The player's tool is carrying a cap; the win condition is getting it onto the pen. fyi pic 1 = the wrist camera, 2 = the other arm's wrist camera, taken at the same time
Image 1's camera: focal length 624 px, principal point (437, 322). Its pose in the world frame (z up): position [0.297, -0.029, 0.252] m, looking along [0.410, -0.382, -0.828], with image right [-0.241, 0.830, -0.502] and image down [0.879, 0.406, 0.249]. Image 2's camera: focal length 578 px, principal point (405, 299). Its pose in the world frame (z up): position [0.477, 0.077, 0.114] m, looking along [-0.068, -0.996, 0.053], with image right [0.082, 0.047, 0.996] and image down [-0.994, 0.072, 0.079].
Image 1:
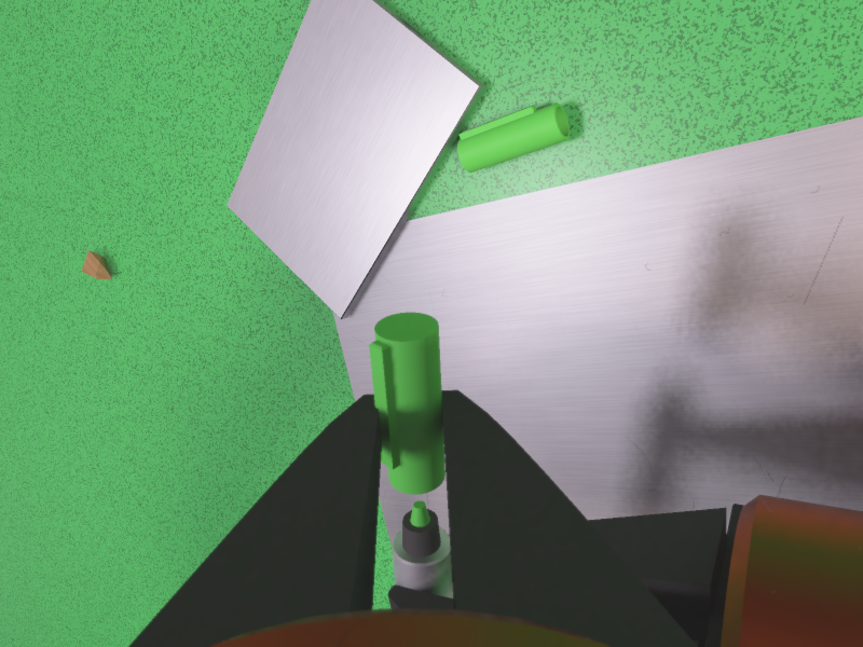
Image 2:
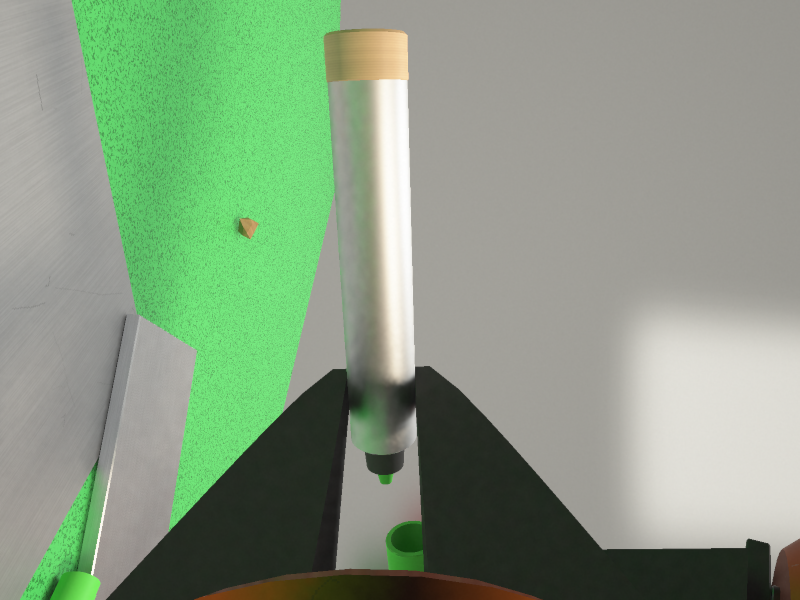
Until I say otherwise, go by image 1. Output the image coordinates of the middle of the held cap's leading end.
(417, 475)
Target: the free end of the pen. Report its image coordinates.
(419, 504)
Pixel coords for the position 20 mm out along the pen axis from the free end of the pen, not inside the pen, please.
(415, 445)
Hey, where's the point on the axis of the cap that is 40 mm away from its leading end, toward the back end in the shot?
(407, 341)
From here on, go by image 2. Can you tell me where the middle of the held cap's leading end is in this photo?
(411, 537)
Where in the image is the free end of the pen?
(385, 480)
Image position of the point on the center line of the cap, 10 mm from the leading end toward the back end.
(414, 566)
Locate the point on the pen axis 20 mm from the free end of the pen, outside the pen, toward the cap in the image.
(388, 539)
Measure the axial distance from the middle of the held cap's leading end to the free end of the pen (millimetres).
16 mm
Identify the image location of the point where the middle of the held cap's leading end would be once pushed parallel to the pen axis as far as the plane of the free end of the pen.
(410, 489)
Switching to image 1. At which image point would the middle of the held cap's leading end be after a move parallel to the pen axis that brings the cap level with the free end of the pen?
(420, 523)
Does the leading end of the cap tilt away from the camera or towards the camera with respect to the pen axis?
away
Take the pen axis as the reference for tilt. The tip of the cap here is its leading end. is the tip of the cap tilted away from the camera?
yes
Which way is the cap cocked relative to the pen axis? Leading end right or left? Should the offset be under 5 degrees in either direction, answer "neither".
neither
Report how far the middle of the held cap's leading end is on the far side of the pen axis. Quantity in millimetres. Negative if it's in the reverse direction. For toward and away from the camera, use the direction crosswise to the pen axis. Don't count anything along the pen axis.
-8
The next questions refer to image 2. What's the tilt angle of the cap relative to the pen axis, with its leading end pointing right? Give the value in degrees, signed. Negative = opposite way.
-3
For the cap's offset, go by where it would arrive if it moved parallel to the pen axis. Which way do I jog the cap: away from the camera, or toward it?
away
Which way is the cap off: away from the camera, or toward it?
toward
